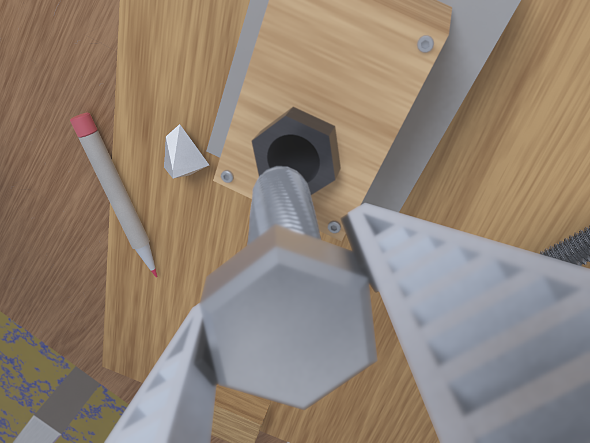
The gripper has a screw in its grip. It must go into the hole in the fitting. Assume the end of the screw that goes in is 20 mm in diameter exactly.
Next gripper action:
Tilt the screw's rear end 18 degrees left and 10 degrees down in the image, pivoting on its tip. Shift the screw 0.15 cm left and 0.32 cm up in the image. Then slide it straight in.
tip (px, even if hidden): (281,193)
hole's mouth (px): (293,160)
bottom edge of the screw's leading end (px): (281,217)
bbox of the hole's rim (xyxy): [267, 134, 319, 185]
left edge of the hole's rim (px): (267,157)
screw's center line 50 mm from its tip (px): (285,250)
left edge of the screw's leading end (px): (254,192)
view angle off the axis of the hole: 28 degrees
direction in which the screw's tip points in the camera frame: [-0.05, -0.34, 0.94]
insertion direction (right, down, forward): [0.27, -0.49, 0.83]
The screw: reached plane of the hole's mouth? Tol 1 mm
no
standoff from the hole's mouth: 2.11 cm
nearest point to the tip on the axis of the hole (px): (276,184)
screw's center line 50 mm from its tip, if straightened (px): (227,275)
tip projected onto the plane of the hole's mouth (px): (297,168)
